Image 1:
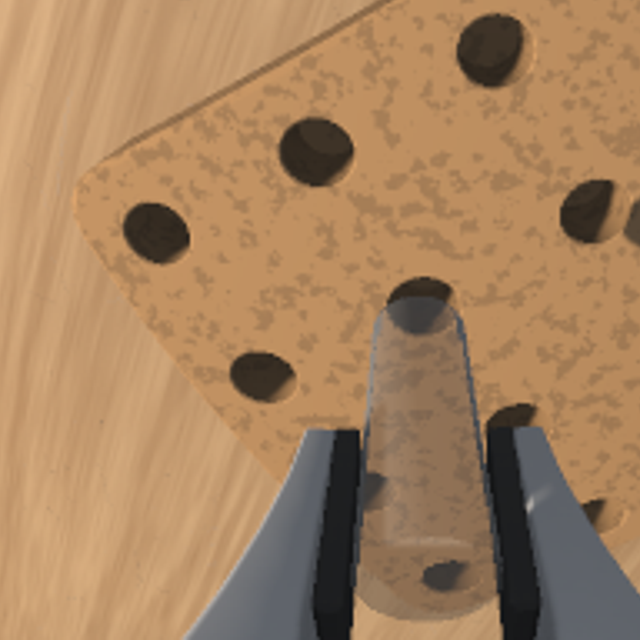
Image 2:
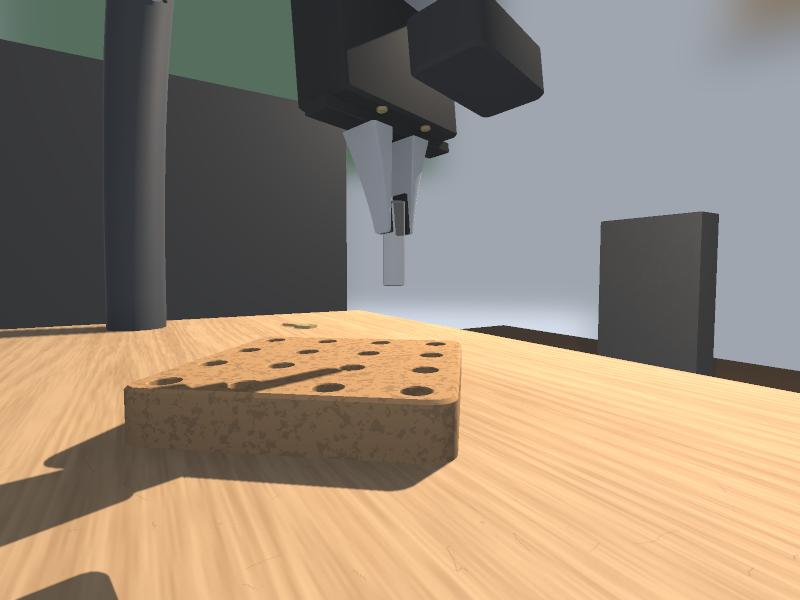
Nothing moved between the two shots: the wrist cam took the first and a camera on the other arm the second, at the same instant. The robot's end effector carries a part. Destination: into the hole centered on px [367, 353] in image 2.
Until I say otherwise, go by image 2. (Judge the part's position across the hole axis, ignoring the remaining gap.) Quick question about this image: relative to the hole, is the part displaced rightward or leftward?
It's displaced rightward.

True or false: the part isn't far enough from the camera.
True
